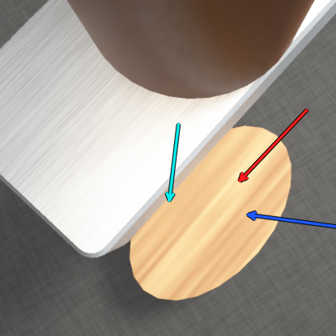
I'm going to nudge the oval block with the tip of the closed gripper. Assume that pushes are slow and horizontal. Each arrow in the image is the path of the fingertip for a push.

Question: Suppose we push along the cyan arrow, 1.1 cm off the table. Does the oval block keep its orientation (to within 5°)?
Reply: No
